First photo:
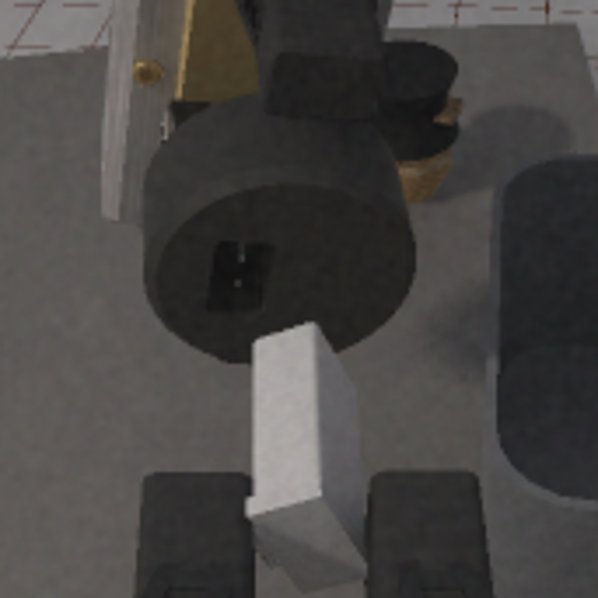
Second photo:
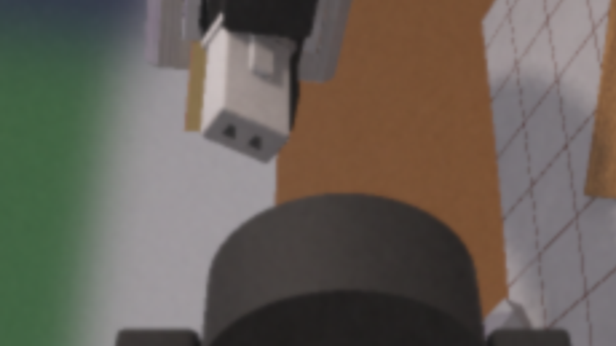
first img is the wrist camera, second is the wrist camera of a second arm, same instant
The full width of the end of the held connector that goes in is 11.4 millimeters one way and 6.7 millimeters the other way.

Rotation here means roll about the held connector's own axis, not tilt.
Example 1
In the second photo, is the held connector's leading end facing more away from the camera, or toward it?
Toward
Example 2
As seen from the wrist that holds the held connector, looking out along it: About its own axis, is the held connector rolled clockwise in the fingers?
No
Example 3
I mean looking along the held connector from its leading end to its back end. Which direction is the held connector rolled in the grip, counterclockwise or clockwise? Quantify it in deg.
24° clockwise
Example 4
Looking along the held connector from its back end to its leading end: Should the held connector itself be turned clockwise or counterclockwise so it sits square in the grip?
Clockwise
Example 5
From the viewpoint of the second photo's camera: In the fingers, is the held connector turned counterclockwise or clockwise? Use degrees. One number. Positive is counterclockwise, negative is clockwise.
-24
